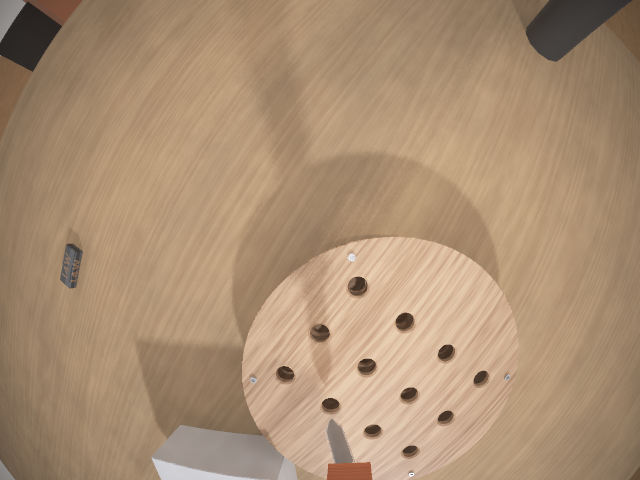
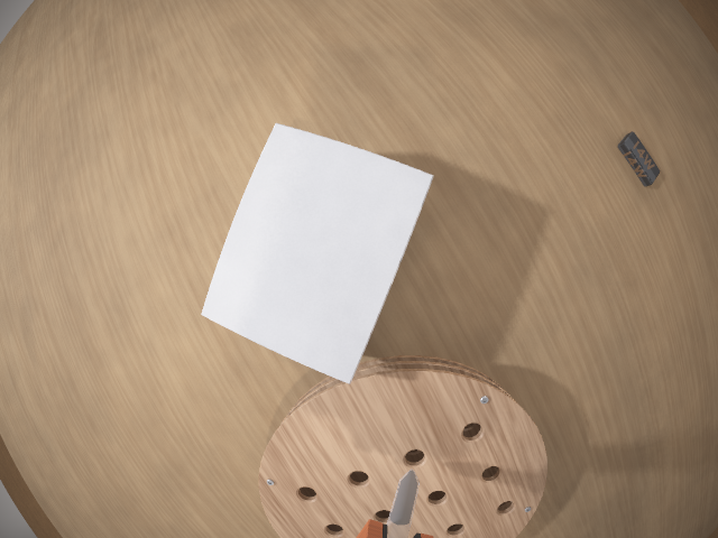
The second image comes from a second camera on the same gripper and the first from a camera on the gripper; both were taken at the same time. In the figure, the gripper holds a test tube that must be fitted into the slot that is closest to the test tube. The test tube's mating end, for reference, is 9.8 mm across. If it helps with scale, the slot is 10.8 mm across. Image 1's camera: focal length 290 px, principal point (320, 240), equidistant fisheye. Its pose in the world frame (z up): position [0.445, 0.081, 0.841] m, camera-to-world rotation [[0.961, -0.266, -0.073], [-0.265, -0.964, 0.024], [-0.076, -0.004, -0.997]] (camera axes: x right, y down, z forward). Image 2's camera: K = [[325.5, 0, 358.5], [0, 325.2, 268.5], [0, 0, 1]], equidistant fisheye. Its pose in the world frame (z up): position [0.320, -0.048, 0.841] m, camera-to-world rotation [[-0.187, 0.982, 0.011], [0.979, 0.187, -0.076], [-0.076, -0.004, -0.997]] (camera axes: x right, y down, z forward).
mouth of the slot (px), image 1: (330, 406)
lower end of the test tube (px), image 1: (331, 420)
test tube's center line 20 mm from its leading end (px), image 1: (338, 444)
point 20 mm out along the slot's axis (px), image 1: (328, 425)
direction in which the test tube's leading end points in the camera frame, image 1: [-0.16, -0.11, 0.98]
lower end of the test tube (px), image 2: (412, 470)
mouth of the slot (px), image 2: (415, 458)
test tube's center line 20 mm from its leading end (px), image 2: (405, 499)
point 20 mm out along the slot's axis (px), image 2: (418, 480)
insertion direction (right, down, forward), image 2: [0.08, 0.00, 1.00]
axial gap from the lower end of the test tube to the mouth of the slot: 11.7 mm
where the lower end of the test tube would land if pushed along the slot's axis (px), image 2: (410, 458)
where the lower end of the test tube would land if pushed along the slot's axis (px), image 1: (331, 409)
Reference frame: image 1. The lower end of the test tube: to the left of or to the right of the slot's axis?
right
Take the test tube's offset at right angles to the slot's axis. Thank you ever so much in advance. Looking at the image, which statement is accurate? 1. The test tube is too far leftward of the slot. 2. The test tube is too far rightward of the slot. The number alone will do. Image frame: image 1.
2
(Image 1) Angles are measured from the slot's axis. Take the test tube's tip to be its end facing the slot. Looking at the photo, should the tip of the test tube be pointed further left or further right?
It should be pointed further right.
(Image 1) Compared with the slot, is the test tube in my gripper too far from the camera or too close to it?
It's too far from the camera.
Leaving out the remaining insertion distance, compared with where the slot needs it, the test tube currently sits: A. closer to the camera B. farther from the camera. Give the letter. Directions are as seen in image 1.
B
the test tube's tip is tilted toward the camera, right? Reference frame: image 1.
yes
